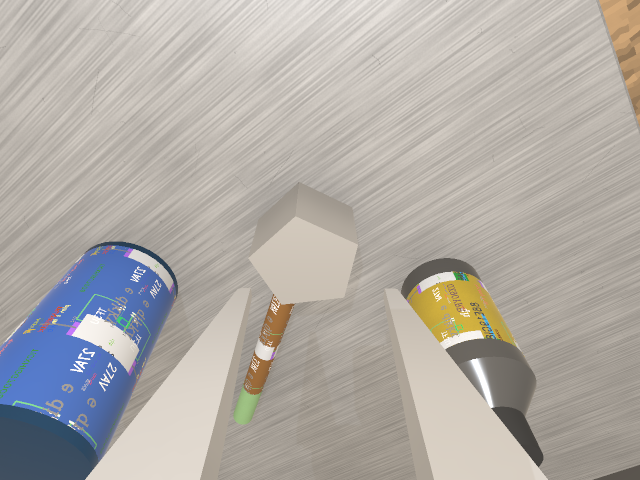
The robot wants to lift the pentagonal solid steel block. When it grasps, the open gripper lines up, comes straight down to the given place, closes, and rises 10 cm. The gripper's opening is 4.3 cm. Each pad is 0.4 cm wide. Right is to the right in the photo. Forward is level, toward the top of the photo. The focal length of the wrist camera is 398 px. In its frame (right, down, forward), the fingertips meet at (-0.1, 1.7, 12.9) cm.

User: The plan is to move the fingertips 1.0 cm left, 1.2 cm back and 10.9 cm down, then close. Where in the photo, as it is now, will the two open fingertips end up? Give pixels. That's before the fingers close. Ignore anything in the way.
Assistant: (263, 187) and (338, 187)

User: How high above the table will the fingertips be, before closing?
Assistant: 0.5 cm

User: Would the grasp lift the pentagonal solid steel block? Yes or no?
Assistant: No

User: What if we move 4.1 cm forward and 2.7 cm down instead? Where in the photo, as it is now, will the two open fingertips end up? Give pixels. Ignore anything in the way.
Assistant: (252, 142) and (382, 143)

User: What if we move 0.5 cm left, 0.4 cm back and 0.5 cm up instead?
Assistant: (235, 311) and (370, 311)

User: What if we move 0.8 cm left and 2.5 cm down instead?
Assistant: (239, 249) and (353, 250)
